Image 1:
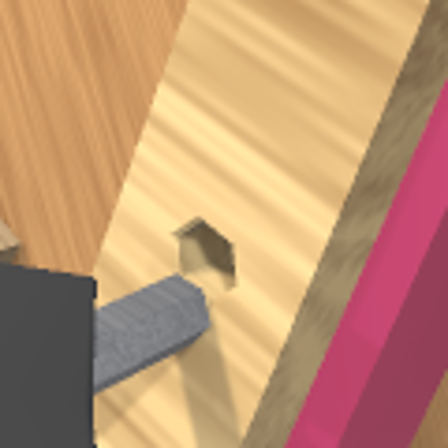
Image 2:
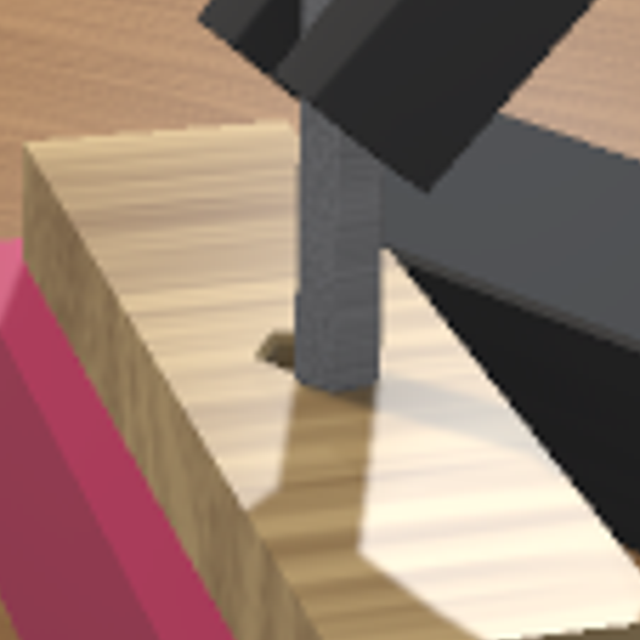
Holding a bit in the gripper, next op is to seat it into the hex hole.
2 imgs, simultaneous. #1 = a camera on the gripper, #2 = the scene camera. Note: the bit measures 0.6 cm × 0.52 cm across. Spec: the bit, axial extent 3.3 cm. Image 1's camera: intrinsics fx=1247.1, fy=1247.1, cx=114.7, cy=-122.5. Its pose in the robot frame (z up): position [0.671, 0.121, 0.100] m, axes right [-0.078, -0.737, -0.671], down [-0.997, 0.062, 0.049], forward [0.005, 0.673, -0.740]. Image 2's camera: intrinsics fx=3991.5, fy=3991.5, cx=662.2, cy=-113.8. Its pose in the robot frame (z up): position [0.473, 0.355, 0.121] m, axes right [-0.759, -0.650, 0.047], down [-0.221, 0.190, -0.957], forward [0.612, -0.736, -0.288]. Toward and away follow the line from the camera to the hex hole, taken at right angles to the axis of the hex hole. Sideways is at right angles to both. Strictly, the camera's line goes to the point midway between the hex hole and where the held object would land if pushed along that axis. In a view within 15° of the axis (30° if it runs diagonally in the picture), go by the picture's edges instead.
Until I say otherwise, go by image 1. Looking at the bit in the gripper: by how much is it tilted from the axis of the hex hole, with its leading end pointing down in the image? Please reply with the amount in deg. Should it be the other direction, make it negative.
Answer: 0
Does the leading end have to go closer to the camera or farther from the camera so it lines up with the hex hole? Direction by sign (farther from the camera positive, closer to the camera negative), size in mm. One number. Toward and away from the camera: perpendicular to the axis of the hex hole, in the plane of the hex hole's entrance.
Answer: -3.6
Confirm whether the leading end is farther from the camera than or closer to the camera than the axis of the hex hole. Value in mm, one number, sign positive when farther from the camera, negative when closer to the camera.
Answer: 3.6
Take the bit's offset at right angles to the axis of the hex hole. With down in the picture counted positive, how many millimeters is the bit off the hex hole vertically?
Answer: 2.7 mm
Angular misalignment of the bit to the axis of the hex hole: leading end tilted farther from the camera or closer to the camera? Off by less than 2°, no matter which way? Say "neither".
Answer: neither
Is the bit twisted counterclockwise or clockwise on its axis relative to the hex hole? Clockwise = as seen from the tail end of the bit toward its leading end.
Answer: counterclockwise
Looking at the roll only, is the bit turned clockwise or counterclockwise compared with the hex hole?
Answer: counterclockwise
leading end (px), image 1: (186, 307)
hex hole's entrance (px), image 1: (202, 263)
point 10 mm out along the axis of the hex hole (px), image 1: (123, 298)
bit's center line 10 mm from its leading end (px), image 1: (107, 345)
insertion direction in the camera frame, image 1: [0.67, -0.05, 0.74]
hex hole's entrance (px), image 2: (314, 350)
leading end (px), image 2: (337, 376)
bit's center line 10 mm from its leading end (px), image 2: (341, 227)
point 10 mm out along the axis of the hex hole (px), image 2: (318, 203)
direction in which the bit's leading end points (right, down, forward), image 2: [-0.05, 0.96, 0.29]
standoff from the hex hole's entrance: 0.2 mm
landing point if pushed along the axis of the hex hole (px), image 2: (337, 378)
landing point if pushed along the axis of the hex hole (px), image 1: (187, 306)
